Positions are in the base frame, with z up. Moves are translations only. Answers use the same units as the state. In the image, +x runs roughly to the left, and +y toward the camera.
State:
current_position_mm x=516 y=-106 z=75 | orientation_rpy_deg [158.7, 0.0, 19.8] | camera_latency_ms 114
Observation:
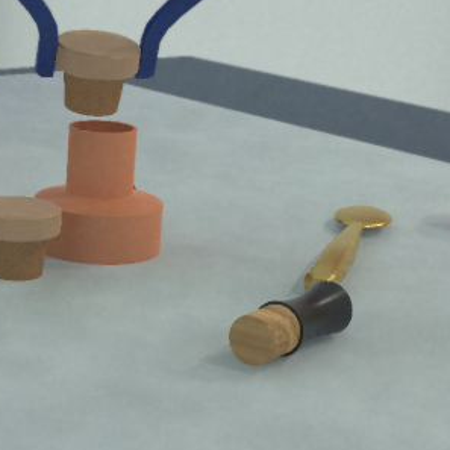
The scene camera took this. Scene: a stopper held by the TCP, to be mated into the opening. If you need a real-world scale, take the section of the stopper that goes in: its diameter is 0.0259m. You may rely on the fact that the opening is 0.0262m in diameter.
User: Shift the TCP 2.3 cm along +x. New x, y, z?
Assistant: x=539 y=-106 z=75
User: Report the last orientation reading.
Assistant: [158.7, 0.0, 19.8]
